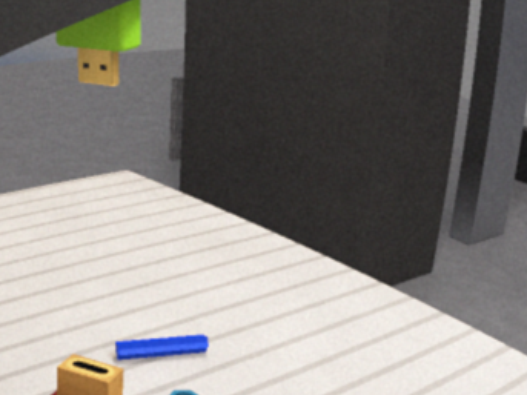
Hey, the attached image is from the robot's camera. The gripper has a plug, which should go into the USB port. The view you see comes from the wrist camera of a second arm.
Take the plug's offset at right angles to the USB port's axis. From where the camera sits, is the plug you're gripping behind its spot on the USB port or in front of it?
Behind

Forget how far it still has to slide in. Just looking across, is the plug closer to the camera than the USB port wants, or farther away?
farther away

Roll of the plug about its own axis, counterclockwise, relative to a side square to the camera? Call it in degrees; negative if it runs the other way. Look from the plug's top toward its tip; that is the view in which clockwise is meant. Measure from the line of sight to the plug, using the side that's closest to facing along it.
-31
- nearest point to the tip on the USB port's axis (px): [91, 85]
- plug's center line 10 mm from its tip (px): [97, 30]

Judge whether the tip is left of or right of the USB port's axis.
right

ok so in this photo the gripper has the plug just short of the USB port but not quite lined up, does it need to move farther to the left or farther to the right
farther to the left
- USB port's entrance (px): [90, 367]
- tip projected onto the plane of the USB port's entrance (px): [96, 362]
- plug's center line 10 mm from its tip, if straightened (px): [98, 29]
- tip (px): [98, 82]
